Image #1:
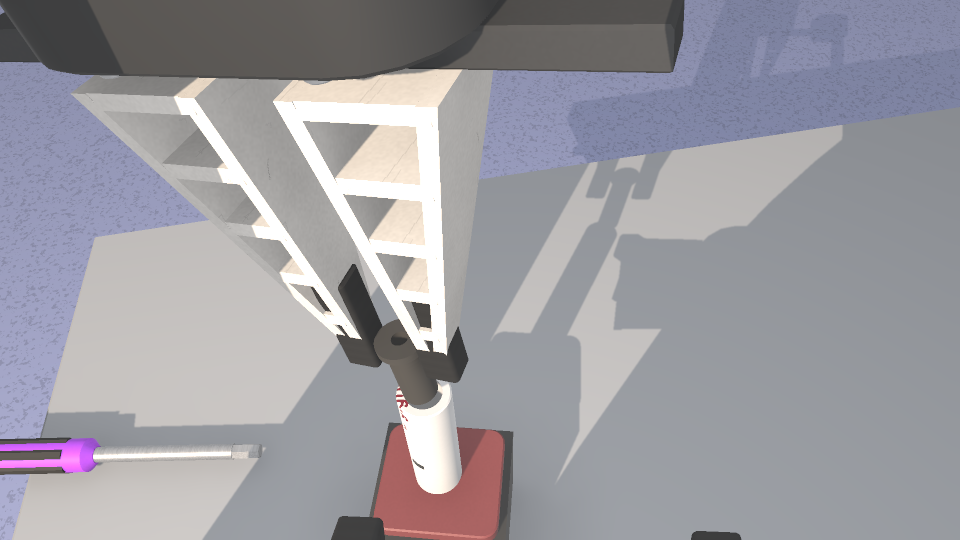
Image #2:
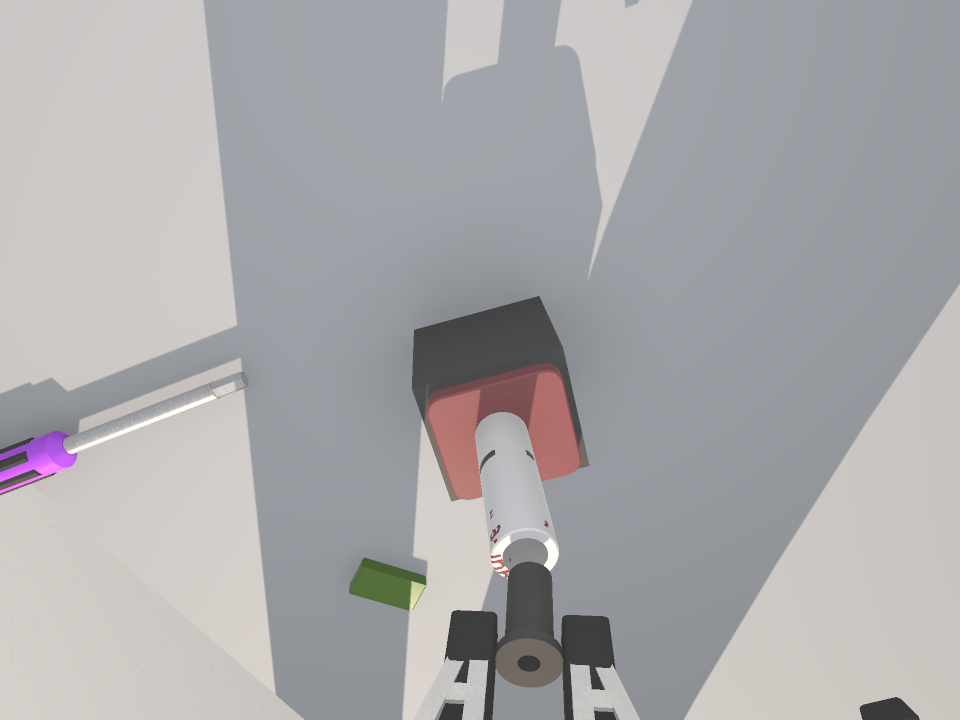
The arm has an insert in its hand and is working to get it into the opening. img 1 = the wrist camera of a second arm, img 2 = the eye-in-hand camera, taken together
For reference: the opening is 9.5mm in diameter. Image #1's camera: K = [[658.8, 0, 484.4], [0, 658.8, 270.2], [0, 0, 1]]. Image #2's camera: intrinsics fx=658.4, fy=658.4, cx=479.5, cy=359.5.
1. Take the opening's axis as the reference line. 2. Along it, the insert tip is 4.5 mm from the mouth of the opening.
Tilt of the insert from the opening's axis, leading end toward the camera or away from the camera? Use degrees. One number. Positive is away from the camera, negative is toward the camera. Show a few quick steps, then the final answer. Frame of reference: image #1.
If it were straight, the insert would be seen about 32° from end-on
It's seen about 38° from end-on
Its rear end leans 38 - 32 = 6° away from the camera, so its leading end points toward the camera
=> -6
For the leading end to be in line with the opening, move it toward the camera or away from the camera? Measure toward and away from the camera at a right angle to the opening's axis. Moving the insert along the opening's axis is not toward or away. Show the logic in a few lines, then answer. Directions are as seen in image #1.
Image #1: leading end at (420, 389), opening at (423, 392)
Image #2: leading end at (530, 578), opening at (525, 556)
Let g be the gap along the axis, d the offset away from image #1's camera, and s the offset to the right in image #1
s ≈ -0.6 mm
In image #1 it looks 0.9 mm out along the axis: 0.52 g + 0.85 d = 0.9
In image #2 it looks 4.3 mm out along the axis: 0.68 g - 0.68 d - 0.28 s = 4.3
Solving: g = 4.4 mm, d = -1.6 mm
=> Away
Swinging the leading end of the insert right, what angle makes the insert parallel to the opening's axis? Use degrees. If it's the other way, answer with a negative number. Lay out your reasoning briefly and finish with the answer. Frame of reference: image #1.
Leading end at (420, 389)
20 mm back along its center line: (399, 338)
If it were straight, that would be at (411, 342)
The difference has a component of 11.1 px left
At about 4.53 px/mm, that's 11.1 / 4.53 = 2.5 mm
Its rear end leans asin(2.5 / 20) = 7° that way, so its leading end points right
=> -7
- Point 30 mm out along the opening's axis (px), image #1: (410, 321)
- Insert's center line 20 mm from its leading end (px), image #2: (529, 662)
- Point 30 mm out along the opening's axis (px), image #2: (550, 685)
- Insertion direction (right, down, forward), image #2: [-0.08, -0.43, 0.90]
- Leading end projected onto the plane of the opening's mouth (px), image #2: (526, 562)
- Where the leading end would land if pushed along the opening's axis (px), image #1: (422, 398)
